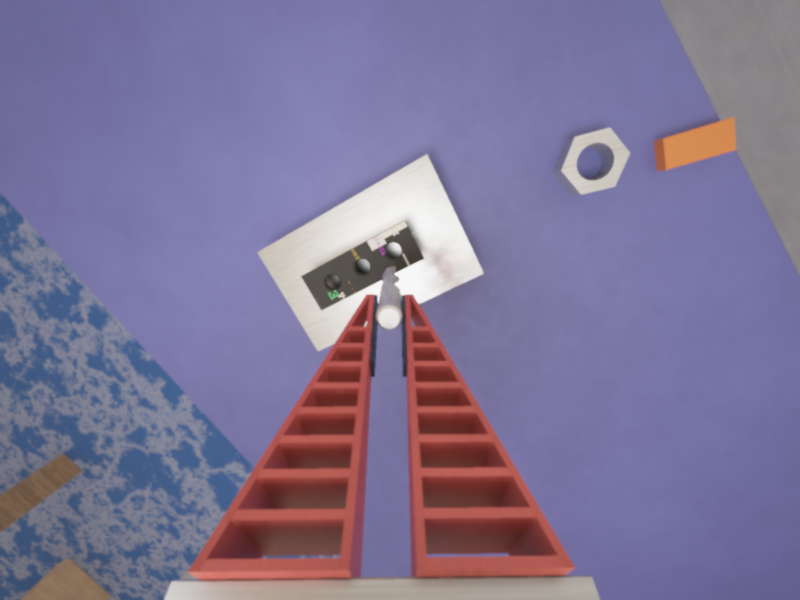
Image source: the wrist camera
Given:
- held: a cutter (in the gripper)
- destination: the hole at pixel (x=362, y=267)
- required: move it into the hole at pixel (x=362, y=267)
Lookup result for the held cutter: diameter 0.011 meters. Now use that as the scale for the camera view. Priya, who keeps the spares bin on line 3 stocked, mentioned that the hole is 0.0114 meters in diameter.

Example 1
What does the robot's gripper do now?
Tilt the cutter's tail end 7° left, pivoting on its leading end. Shift the cutter 22.7 mm left and 1.4 mm up in the image. Then guide it straight in.
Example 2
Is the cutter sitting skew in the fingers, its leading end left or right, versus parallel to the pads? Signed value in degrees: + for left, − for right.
0
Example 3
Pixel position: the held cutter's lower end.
(391, 273)
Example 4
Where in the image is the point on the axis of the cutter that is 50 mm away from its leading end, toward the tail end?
(390, 293)
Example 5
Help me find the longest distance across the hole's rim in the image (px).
16 px
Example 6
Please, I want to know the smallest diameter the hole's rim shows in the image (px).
15 px
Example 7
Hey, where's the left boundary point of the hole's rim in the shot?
(354, 267)
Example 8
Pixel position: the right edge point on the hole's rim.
(369, 267)
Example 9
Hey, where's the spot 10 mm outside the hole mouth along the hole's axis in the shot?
(358, 269)
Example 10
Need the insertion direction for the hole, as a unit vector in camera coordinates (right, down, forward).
[0.12, -0.28, 0.95]
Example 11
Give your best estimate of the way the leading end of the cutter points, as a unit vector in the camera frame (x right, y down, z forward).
[-0.01, -0.28, 0.96]
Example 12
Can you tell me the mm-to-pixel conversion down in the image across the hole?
1.4
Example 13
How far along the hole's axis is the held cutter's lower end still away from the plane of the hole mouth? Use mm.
12.4 mm
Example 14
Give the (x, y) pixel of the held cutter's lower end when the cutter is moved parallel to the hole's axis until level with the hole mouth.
(393, 269)
